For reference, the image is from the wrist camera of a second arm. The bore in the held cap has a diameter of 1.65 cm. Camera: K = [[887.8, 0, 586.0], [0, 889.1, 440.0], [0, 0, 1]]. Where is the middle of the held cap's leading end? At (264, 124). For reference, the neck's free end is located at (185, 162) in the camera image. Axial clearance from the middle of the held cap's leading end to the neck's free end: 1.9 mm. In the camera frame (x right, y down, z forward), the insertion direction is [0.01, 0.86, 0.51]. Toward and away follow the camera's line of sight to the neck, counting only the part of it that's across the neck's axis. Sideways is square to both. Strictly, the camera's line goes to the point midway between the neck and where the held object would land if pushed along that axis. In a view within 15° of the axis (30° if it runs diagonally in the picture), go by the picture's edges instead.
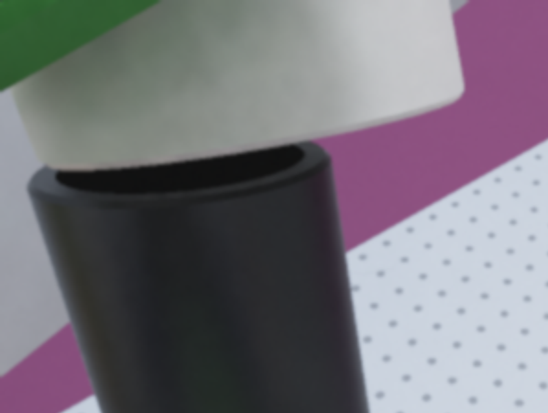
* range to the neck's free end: 5.4 cm
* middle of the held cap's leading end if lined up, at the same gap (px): (176, 125)
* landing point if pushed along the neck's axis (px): (270, 161)
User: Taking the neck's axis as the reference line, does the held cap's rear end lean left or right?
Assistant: left
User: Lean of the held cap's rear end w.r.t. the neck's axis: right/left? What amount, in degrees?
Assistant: left, 5 deg
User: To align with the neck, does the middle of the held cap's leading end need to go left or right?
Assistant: left
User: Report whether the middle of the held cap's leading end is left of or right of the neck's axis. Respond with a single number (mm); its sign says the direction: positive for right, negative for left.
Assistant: 4
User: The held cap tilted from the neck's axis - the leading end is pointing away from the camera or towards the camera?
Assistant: towards
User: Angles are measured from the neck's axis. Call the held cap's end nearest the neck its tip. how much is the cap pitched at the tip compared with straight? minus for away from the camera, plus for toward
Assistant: +6°
